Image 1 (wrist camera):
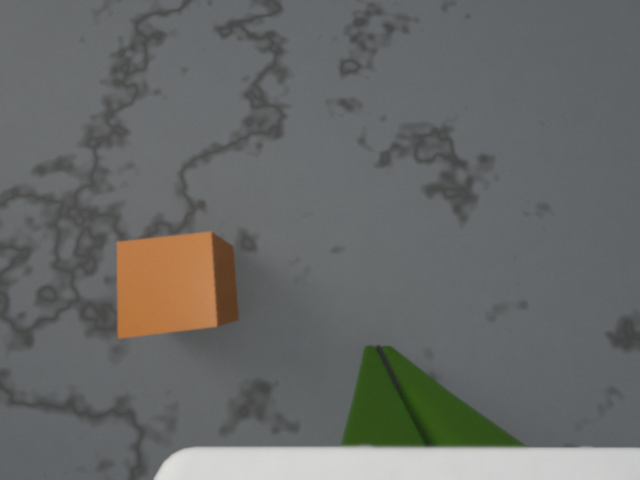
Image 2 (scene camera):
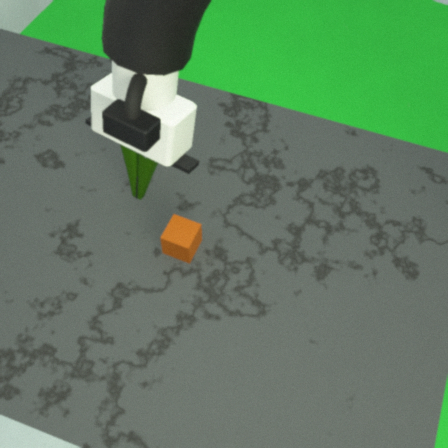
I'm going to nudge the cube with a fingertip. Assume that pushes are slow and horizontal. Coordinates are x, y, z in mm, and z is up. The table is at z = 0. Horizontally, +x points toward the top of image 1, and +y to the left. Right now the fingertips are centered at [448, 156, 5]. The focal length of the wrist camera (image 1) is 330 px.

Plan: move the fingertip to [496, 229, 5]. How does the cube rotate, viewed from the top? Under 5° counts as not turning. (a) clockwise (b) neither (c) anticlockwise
c

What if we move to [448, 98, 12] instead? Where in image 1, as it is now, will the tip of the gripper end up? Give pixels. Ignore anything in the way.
[540, 357]
